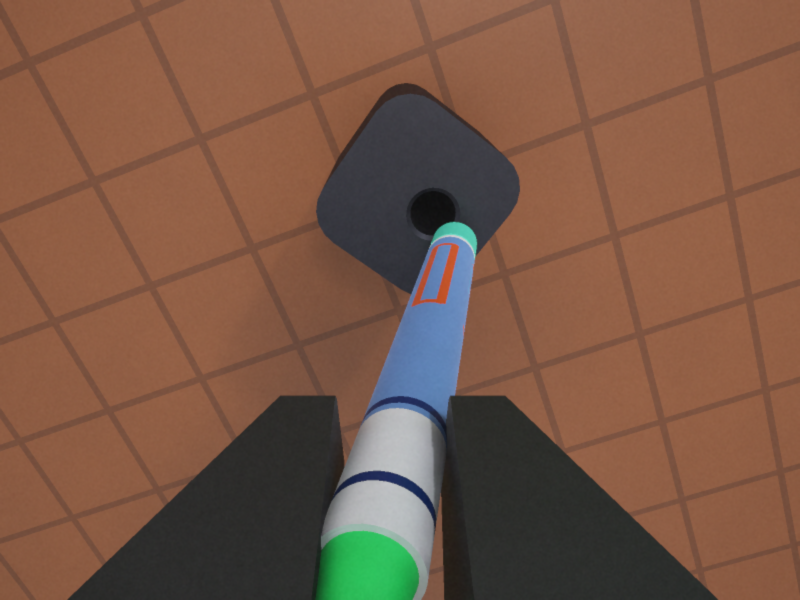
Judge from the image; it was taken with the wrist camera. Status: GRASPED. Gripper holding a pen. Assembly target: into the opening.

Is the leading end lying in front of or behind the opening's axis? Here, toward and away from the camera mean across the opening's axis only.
behind
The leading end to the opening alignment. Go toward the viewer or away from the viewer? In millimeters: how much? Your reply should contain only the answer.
toward, 6.4 mm
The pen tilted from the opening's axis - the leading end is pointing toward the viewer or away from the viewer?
away
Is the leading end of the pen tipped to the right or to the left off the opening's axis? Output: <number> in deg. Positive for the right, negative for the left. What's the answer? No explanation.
8.8
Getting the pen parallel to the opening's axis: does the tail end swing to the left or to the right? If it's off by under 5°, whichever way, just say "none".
right
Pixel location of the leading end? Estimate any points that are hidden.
[454, 242]
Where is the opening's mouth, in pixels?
[433, 214]
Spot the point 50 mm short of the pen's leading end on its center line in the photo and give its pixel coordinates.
[429, 338]
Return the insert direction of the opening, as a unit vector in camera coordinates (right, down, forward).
[0.00, -0.37, 0.93]
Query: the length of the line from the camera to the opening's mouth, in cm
14.0 cm
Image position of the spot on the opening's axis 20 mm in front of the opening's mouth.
[439, 240]
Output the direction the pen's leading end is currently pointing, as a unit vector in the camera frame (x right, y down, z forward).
[0.16, -0.36, 0.92]
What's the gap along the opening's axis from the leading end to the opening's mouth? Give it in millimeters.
Can't tell exactly from nearly end-on: about 0 to 11 mm. A side view would help.
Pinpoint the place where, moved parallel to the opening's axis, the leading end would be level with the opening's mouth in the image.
[453, 238]
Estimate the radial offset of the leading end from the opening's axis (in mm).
7.0 mm
